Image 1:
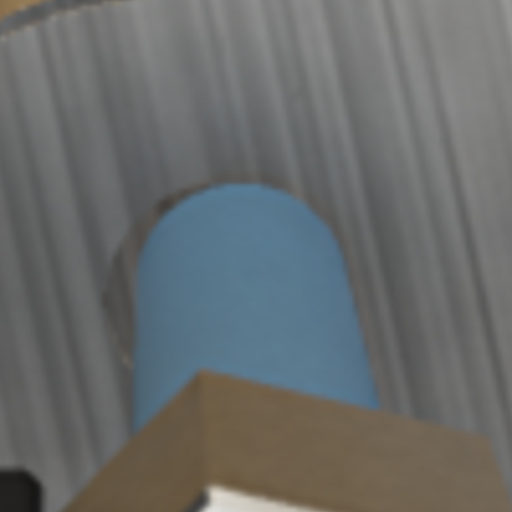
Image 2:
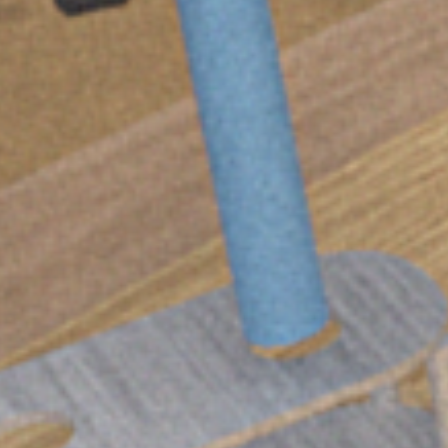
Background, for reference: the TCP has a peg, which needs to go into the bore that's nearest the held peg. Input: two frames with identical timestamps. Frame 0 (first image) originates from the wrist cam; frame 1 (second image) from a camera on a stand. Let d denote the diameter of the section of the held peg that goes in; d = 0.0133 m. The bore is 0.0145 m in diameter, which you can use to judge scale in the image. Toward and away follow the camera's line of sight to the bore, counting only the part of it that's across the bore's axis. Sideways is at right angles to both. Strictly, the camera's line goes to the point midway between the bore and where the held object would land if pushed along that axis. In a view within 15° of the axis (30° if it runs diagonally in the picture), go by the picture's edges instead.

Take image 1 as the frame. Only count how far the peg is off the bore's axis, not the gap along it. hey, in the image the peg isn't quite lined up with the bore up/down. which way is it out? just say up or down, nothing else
up

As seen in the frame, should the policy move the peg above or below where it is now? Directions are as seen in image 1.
Below

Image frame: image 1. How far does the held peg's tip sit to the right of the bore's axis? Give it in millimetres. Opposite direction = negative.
1.3

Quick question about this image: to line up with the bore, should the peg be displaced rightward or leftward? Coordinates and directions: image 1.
It should be displaced leftward.

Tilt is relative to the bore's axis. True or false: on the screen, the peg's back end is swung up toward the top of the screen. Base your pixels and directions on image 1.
False
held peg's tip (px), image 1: [241, 288]
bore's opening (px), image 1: [220, 298]
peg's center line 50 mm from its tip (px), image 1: [266, 504]
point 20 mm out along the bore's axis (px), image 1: [221, 344]
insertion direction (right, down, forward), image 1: [0.01, -0.06, 1.00]
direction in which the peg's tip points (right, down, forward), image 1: [-0.01, -0.15, 0.99]
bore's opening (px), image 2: [295, 332]
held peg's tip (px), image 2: [286, 324]
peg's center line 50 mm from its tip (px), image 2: [229, 35]
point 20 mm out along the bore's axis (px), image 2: [277, 223]
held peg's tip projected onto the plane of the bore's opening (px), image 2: [288, 337]
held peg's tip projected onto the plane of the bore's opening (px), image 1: [240, 283]

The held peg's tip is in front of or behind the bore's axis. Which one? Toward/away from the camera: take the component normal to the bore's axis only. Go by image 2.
in front

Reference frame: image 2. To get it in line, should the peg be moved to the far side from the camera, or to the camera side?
To the far side from the camera, 1.1 mm.
